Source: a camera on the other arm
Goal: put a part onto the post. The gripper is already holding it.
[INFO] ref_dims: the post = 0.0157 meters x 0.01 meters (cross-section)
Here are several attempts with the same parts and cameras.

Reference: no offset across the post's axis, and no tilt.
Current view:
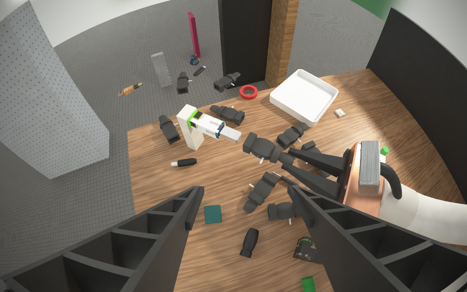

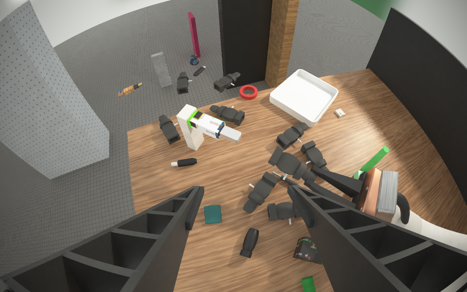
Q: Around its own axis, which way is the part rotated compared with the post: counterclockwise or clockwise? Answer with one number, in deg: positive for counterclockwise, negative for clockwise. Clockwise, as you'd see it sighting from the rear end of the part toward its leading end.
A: 17
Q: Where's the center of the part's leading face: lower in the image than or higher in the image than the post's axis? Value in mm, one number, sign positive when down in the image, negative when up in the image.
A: 2
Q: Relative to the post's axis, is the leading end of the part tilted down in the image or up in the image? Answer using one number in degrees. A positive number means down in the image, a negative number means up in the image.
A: -8
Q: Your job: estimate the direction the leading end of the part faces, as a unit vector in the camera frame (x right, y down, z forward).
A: [-0.84, -0.51, 0.17]

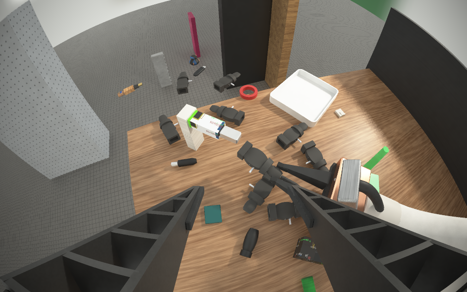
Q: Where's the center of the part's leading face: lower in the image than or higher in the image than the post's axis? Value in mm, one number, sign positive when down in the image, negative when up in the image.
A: 12
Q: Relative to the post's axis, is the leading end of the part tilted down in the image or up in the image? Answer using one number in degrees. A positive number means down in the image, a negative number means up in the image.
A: -12
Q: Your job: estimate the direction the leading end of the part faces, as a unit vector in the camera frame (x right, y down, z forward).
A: [-0.78, -0.57, 0.24]

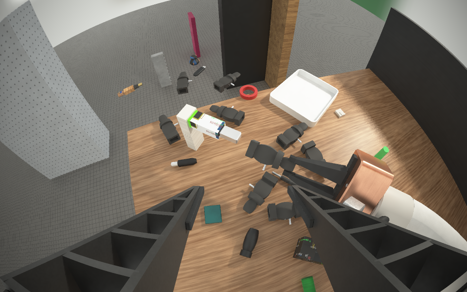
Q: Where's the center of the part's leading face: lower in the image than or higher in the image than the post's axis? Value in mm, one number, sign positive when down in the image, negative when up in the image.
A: 6
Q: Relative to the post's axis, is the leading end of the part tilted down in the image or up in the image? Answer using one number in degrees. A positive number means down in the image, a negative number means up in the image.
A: 0
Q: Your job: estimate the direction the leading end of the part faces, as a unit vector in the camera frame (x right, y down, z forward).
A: [-0.88, -0.39, 0.27]

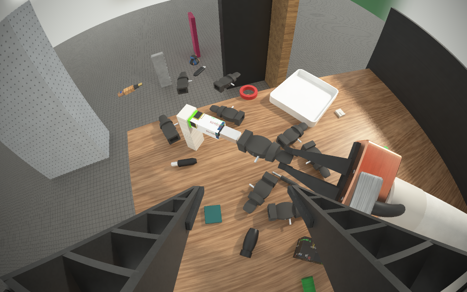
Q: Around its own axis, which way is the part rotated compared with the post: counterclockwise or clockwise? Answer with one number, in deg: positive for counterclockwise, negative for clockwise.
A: 3
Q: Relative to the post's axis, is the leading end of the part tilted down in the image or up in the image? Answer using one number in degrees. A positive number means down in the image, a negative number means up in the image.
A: 1
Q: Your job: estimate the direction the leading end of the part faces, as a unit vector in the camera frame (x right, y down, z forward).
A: [-0.84, -0.35, 0.41]

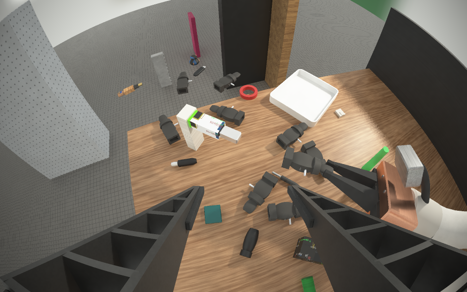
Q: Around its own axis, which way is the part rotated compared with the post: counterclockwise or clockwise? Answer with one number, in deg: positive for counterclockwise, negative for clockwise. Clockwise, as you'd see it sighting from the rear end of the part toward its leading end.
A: -17
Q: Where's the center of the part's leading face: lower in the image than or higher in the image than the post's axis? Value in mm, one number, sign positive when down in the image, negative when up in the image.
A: -1
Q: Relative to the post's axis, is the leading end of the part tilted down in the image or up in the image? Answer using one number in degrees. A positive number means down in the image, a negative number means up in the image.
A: 7
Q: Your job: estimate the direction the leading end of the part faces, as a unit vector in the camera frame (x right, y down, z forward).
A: [-0.94, -0.28, 0.20]

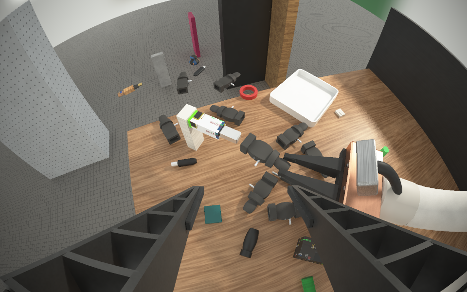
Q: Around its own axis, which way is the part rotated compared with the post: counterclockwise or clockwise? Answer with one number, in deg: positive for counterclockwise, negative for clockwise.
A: 0
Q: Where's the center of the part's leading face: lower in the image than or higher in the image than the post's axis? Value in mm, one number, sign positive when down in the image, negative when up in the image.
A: 1
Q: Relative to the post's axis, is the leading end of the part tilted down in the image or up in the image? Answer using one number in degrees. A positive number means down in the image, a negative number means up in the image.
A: -8
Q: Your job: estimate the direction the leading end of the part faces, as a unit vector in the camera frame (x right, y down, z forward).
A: [-0.82, -0.51, 0.27]

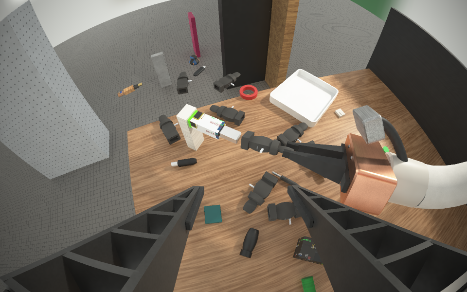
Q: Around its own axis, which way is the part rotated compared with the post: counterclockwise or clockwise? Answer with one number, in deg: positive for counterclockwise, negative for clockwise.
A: -29
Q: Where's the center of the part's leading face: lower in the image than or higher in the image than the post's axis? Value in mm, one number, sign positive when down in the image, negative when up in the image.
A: -2
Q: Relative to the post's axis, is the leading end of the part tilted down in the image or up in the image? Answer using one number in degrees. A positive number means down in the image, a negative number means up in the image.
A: 8
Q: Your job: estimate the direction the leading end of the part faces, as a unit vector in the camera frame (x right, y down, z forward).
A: [-0.91, -0.25, 0.32]
